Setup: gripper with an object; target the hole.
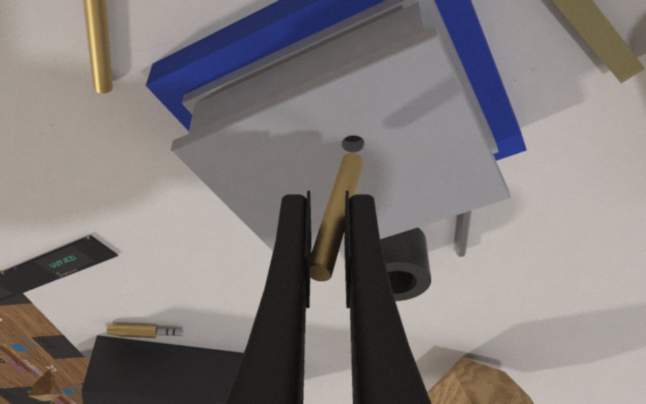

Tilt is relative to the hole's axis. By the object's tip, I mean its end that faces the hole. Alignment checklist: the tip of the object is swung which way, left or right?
right
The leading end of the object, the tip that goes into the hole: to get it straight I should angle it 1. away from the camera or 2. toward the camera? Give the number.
2
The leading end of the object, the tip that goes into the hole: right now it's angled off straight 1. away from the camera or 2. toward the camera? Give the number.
1
